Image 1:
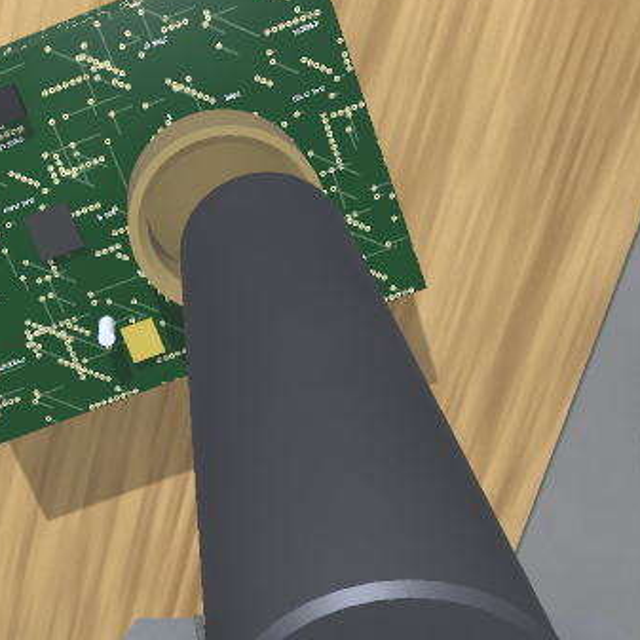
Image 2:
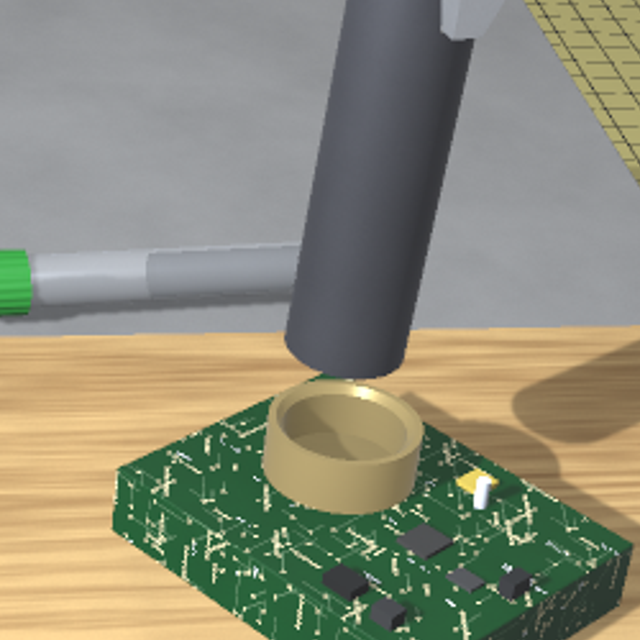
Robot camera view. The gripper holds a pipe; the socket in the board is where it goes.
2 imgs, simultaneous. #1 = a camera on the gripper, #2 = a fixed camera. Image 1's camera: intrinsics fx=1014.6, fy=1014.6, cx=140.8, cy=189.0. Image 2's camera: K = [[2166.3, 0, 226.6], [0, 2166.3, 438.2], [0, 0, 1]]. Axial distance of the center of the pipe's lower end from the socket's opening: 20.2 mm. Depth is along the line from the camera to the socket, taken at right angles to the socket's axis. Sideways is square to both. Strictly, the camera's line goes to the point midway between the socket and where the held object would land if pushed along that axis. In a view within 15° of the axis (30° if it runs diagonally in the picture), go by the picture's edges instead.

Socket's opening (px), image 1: [227, 222]
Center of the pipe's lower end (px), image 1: [264, 252]
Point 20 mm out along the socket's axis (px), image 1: [239, 257]
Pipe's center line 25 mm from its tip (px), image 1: [280, 312]
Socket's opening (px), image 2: [346, 421]
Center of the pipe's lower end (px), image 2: [344, 346]
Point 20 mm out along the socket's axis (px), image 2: [355, 355]
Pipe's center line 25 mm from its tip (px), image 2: [361, 261]
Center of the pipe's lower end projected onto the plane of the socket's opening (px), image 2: [334, 412]
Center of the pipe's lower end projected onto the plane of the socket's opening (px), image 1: [250, 217]
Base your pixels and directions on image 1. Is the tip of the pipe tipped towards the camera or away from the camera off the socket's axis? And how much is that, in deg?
1° towards
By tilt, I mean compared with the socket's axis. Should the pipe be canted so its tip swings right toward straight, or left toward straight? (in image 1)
Left
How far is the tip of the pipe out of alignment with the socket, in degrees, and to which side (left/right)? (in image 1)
3 degrees, right
